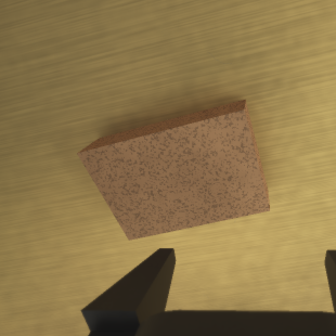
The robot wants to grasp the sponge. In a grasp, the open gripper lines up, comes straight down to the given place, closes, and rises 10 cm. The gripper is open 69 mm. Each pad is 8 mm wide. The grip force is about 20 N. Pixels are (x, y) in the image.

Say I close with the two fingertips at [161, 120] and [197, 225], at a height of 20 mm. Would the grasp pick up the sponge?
Yes.
